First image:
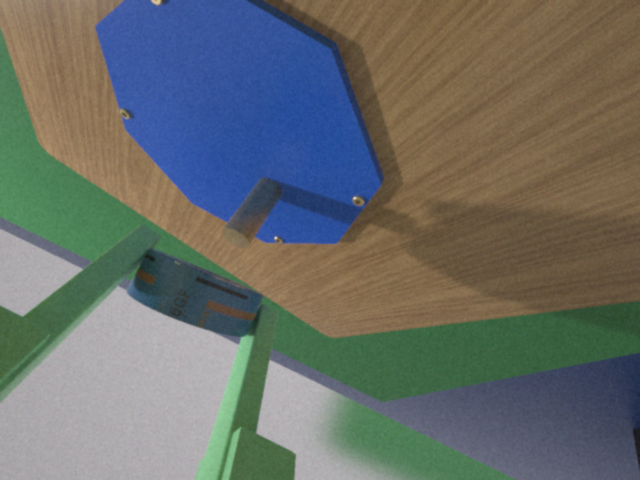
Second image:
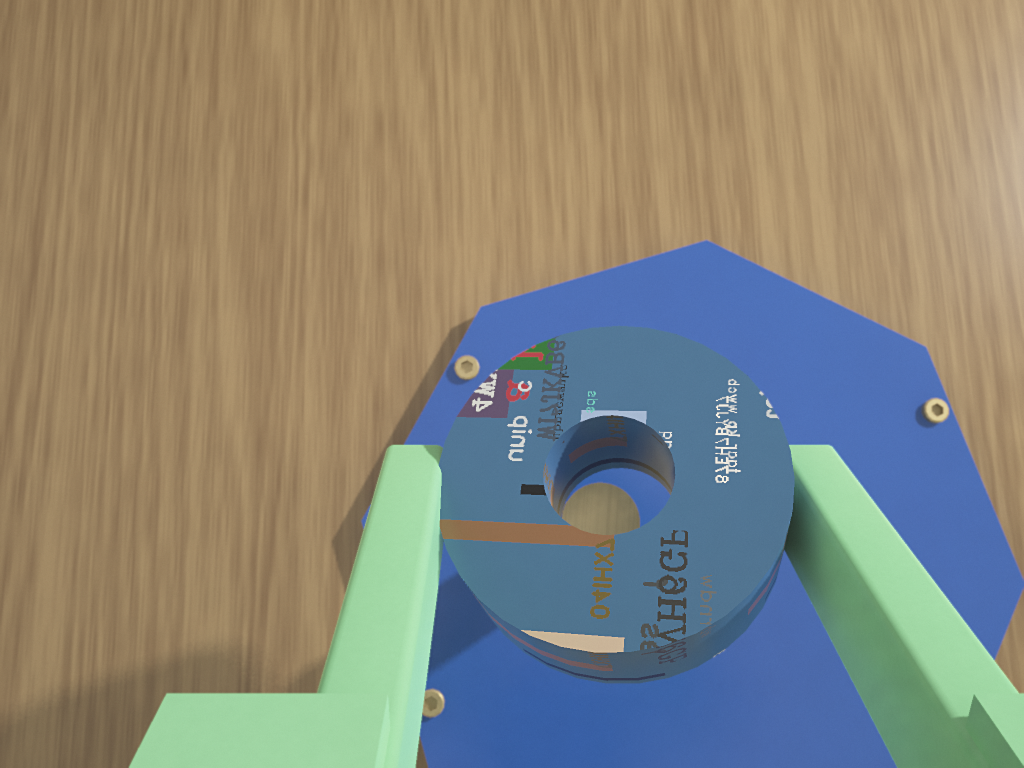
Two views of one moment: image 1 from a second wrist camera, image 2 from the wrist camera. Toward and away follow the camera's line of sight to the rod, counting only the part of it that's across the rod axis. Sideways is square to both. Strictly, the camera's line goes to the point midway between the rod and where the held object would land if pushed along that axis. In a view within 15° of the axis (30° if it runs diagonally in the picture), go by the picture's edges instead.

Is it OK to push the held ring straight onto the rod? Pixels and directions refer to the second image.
No. Tilt the held ring's tail end 10.7° to the right and 18.9° toward the bottom of the picture, pivoting on its leading end. Then slide it straight on.

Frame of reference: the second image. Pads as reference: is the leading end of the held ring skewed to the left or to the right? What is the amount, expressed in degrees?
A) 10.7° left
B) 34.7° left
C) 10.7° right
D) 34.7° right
C
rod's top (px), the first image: [235, 238]
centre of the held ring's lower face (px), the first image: [209, 272]
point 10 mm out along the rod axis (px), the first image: [222, 256]
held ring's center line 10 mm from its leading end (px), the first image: [198, 296]
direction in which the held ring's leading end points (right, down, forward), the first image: [0.38, -0.90, 0.20]
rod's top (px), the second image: [601, 521]
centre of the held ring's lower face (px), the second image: [618, 521]
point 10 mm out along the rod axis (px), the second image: [607, 517]
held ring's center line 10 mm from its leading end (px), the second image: [612, 493]
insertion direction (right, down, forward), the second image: [0.00, 0.20, 0.98]
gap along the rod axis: 18.8 mm
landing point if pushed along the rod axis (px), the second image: [604, 527]
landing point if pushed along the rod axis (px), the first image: [235, 236]
